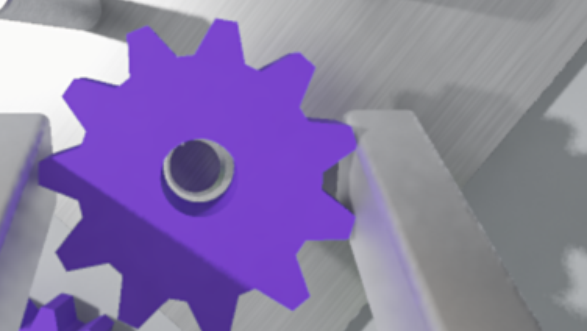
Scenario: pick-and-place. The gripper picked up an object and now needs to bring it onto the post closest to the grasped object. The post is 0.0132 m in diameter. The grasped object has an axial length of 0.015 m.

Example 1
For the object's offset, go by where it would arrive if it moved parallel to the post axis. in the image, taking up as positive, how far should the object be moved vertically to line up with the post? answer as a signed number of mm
-2 mm

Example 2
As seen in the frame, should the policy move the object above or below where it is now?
Below

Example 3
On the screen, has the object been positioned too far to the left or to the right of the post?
It has been positioned too far to the right.

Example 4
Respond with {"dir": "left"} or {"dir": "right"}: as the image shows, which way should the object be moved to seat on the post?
{"dir": "left"}

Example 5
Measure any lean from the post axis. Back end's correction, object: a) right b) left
b

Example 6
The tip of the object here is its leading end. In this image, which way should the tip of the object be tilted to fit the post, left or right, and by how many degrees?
Right, 13 degrees

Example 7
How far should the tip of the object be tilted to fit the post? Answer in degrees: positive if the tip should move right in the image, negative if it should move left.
+13°
